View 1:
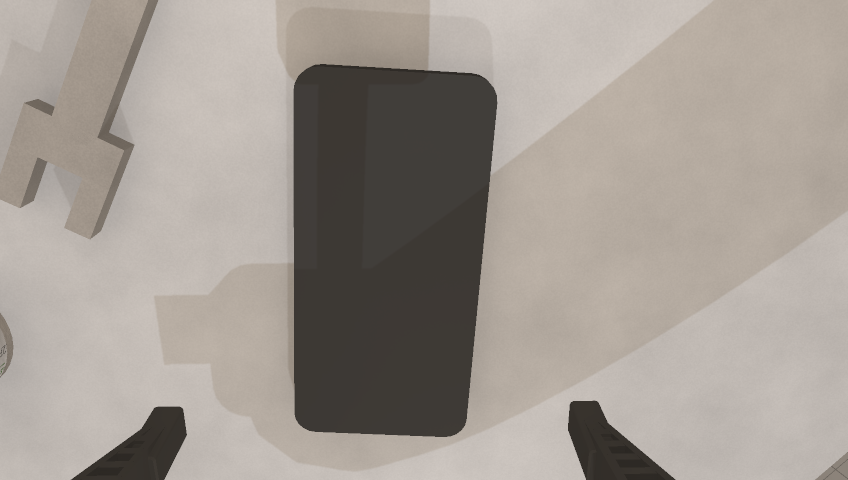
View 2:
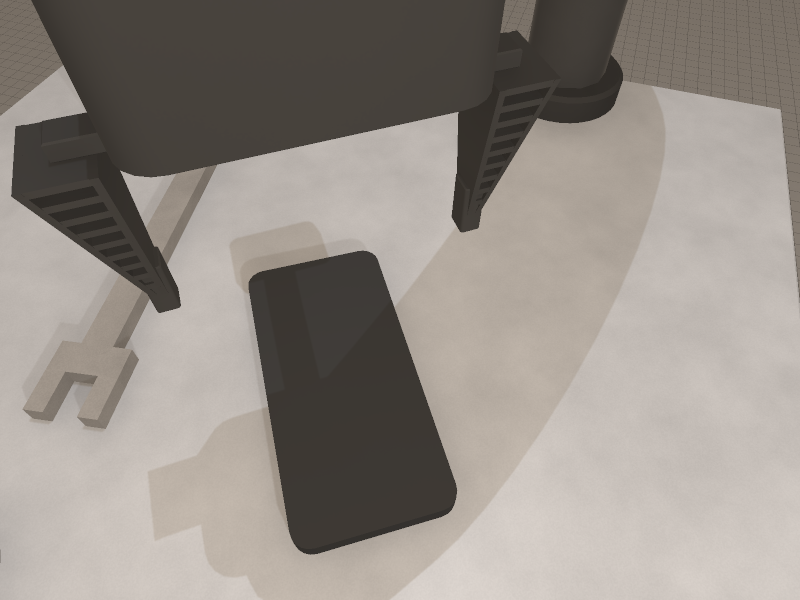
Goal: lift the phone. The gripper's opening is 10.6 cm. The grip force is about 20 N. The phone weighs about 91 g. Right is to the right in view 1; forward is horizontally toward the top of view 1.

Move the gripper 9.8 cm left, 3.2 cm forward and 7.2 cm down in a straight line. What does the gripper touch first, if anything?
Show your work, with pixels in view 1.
Path of the gripper's tip: [377, 418] to [111, 229]
Height above the table: 10.5 cm to 3.3 cm
Nothing is in the way.
Answer: Nothing
